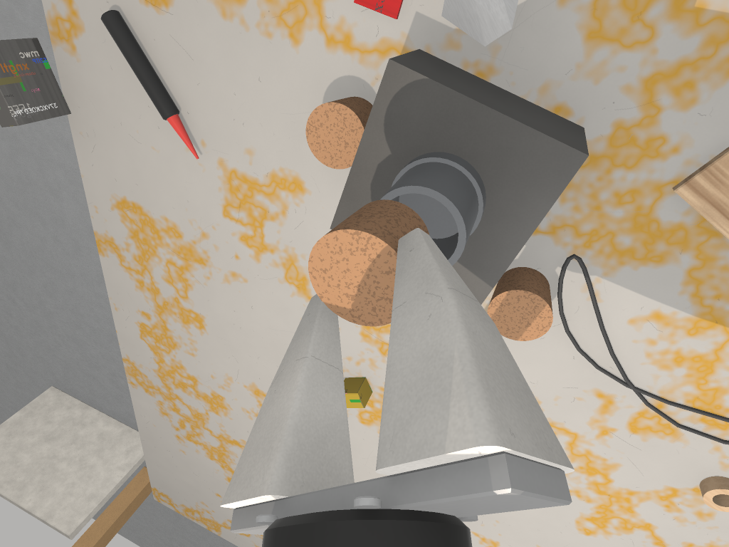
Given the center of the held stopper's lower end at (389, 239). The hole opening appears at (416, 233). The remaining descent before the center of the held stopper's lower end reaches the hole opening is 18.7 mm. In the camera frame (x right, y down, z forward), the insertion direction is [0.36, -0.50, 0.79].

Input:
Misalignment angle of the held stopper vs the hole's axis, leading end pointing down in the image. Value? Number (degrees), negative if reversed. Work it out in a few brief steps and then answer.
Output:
Leading end at (389, 239)
20 mm back along its center line: (369, 265)
If it were straight, that would be at (370, 265)
The difference has a component of 0.1 px up in the image
At about 2.61 px/mm, that's 0.1 / 2.61 = 0.0 mm
Its rear end leans asin(0.0 / 20) = 0° that way
Answer: 0
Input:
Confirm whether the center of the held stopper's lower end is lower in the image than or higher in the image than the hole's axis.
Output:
Higher
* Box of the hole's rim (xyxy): [377, 193, 458, 269]
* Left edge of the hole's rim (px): (377, 226)
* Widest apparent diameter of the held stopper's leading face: 84 px
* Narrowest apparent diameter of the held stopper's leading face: 70 px
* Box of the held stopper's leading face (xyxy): [351, 199, 430, 275]
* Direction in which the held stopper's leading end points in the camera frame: [0.37, -0.49, 0.78]
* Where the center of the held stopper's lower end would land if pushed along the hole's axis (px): (404, 218)
